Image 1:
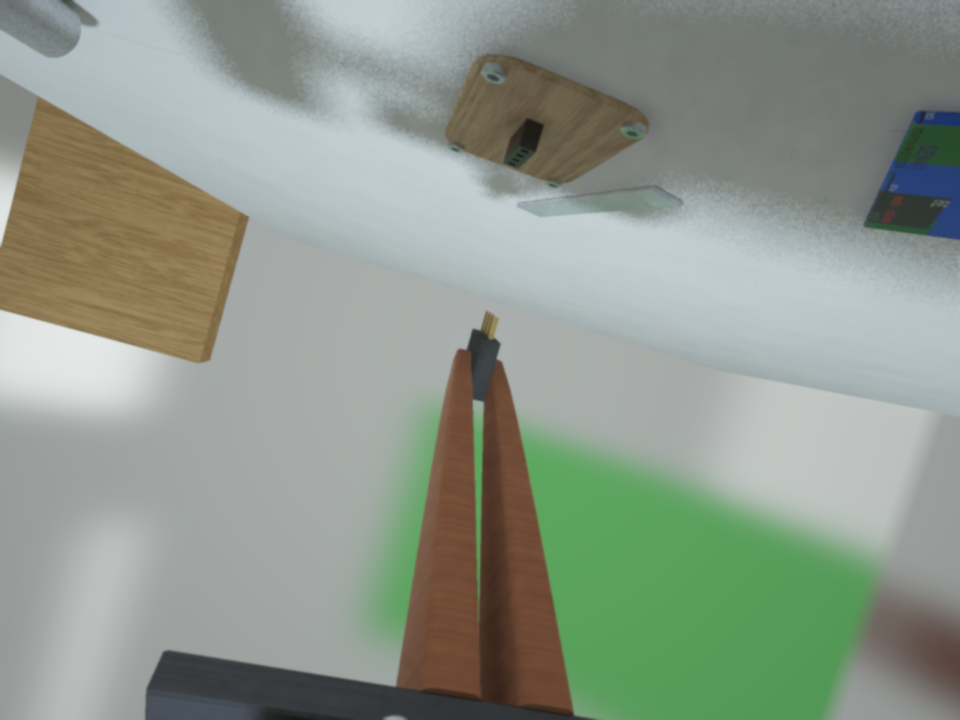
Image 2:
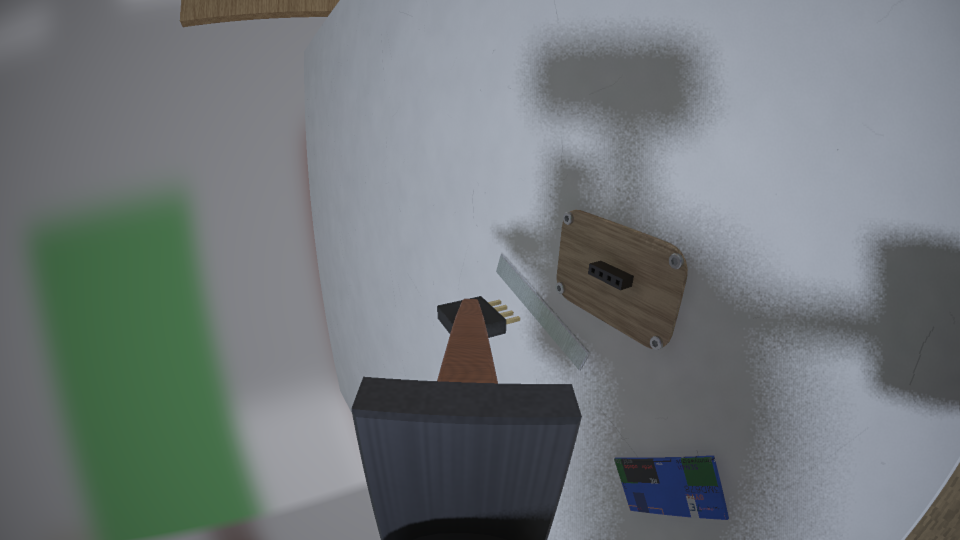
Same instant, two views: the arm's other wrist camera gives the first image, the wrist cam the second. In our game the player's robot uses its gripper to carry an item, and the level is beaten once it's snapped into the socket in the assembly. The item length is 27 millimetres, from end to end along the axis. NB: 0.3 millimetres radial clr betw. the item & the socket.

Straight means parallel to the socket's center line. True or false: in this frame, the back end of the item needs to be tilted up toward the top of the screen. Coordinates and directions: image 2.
False
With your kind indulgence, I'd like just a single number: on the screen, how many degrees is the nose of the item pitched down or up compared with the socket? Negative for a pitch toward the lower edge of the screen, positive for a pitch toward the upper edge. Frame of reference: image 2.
-2°
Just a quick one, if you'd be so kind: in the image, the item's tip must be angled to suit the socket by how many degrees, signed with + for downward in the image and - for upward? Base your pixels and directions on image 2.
-2°
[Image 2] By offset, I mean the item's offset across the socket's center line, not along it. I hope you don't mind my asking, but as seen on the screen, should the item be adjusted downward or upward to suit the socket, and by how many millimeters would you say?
Upward, 2.6 mm
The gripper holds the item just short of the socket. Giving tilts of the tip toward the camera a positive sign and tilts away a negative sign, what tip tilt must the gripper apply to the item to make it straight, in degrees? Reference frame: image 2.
-6°
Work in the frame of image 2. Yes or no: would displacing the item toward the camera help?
Yes
